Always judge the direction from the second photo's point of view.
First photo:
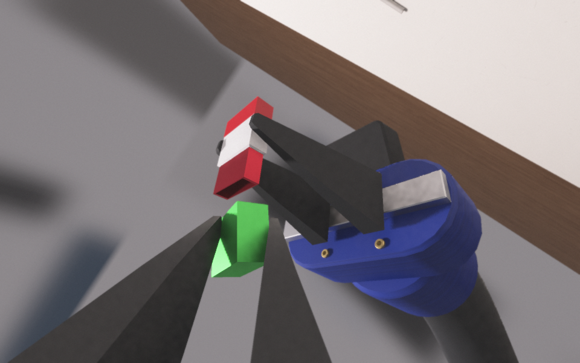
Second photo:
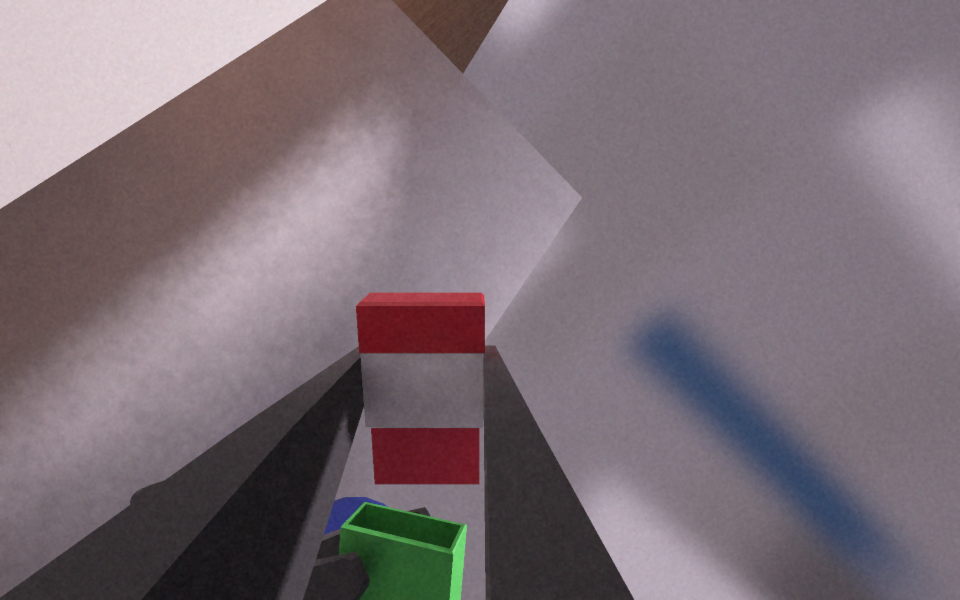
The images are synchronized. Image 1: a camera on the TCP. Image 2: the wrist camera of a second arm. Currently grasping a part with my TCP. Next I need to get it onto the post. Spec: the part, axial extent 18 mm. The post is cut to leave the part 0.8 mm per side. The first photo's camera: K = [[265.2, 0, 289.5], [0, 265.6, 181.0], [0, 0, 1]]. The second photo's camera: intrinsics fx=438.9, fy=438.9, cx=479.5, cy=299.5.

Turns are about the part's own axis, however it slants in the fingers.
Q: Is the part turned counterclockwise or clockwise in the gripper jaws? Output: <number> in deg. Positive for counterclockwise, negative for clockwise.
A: 27

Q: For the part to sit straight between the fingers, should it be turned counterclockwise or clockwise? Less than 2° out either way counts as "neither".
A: clockwise
